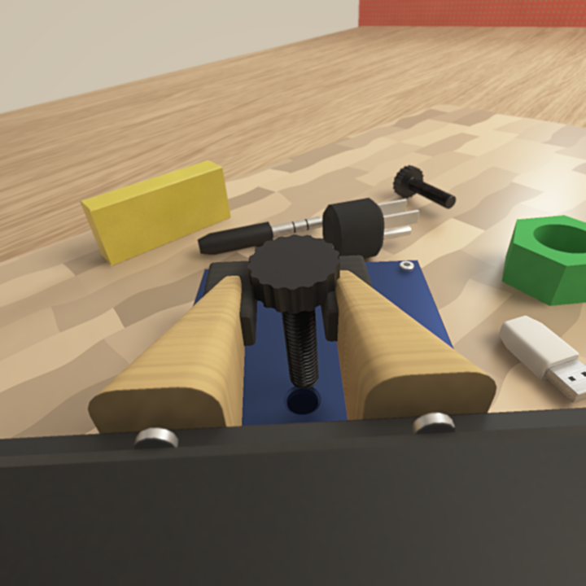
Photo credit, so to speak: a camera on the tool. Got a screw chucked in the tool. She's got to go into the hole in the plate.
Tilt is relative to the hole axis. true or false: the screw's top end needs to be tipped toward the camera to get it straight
false
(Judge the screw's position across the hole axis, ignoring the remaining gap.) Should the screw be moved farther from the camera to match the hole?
No
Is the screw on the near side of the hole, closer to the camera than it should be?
No
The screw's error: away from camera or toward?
Away from the camera.
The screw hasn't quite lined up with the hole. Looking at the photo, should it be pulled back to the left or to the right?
It should be pulled back to the left.
